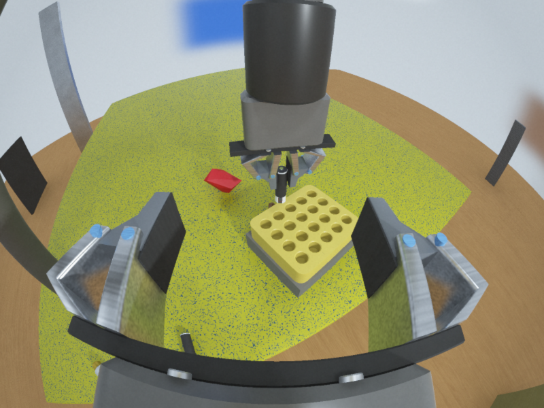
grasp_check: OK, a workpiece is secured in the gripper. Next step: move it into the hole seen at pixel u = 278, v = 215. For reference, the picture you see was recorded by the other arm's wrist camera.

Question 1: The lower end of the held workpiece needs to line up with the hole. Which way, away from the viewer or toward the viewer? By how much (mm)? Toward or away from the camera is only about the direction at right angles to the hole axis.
away, 8.4 mm
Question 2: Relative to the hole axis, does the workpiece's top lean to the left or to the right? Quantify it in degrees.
0°
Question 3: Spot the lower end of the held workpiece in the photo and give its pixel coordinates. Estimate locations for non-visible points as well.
(280, 199)
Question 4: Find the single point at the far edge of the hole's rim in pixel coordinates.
(278, 211)
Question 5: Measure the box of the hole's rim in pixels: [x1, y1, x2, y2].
[272, 211, 284, 219]
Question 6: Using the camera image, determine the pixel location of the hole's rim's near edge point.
(278, 219)
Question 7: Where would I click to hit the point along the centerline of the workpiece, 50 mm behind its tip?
(281, 169)
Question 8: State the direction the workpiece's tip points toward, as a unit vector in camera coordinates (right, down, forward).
[0.01, 0.67, 0.75]
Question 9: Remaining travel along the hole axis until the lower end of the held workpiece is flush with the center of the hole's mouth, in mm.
41.1 mm
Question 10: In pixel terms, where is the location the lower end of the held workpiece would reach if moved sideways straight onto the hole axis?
(279, 194)
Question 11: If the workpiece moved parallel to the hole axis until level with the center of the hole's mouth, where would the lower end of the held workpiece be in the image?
(279, 219)
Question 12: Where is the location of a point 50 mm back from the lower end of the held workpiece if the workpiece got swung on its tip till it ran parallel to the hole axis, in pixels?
(281, 168)
